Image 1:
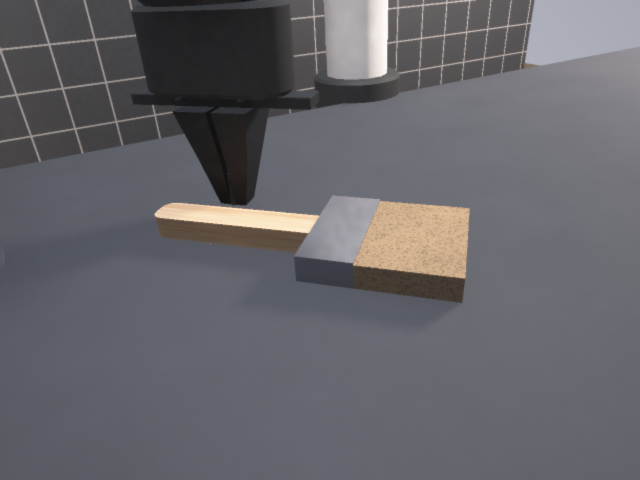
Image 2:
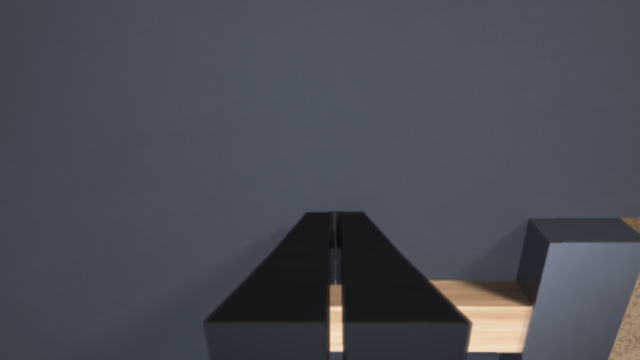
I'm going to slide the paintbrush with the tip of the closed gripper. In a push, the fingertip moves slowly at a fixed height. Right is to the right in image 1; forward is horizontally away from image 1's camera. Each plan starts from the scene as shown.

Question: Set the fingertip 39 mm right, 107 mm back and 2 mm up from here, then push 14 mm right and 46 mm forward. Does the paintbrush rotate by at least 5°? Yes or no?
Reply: No

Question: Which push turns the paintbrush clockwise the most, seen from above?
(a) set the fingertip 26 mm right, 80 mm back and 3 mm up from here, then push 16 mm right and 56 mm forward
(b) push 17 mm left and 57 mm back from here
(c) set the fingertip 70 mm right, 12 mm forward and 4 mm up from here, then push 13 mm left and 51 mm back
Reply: (a)

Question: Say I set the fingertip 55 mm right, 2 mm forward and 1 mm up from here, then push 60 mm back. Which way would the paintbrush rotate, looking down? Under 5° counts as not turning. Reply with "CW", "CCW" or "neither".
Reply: neither

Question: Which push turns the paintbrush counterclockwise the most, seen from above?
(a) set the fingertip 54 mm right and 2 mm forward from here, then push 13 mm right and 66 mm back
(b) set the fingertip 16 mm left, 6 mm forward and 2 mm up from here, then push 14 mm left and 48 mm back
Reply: (b)

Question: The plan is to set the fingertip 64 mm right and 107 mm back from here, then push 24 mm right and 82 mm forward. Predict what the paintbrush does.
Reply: It slides, and turns counterclockwise by about 40° (seen from above).

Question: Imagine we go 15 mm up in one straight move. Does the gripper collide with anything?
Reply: No

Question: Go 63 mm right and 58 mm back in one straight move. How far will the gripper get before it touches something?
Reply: About 36 mm

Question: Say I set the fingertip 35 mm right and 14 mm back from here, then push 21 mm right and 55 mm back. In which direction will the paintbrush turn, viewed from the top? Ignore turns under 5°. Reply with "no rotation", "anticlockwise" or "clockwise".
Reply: anticlockwise
